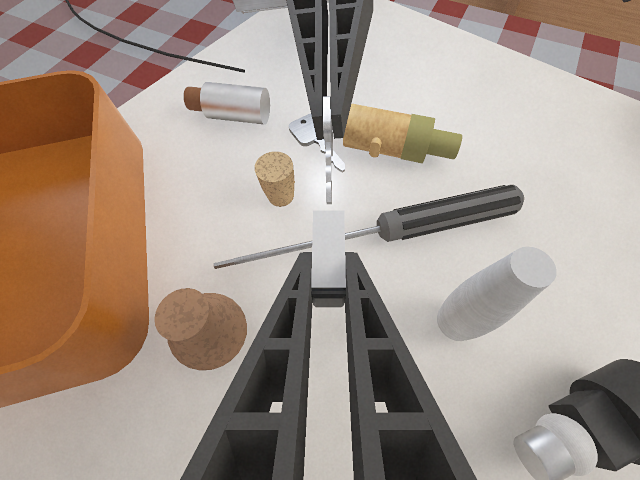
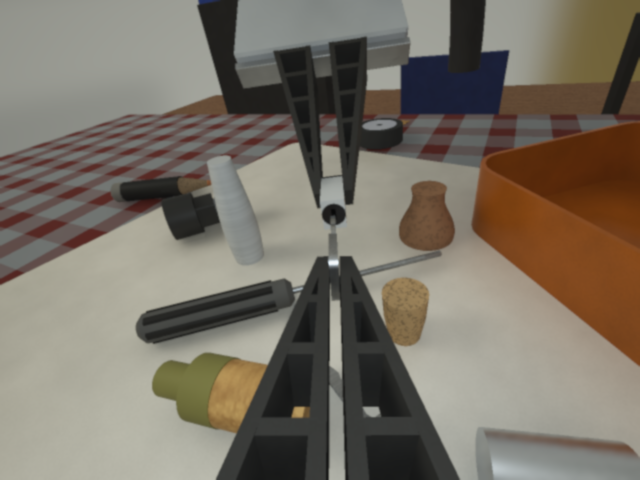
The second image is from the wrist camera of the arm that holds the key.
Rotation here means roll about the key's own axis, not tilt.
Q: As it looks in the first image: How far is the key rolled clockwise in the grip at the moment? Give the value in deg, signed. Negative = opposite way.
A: 3
